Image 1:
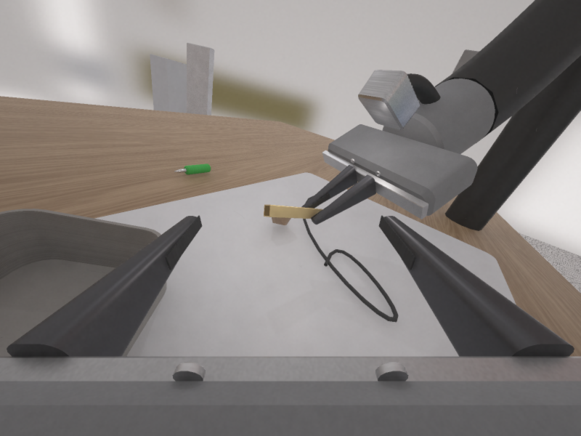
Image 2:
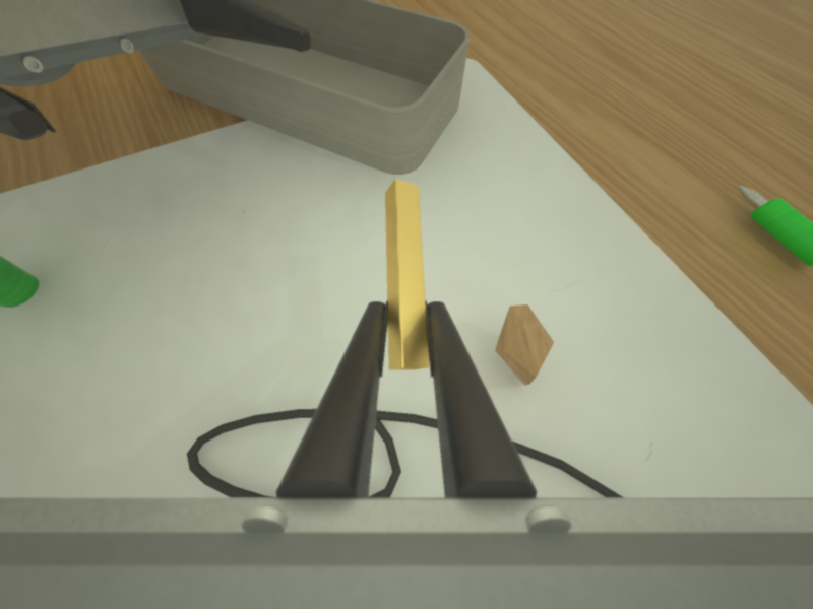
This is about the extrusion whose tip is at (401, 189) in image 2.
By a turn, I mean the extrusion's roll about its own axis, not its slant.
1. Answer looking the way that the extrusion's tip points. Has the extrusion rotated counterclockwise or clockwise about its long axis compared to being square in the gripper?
clockwise

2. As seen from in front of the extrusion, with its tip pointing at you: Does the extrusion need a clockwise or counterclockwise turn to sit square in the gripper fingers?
clockwise

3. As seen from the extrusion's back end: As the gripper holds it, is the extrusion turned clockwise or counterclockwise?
clockwise

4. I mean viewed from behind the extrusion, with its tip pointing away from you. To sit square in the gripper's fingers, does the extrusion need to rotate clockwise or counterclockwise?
counterclockwise
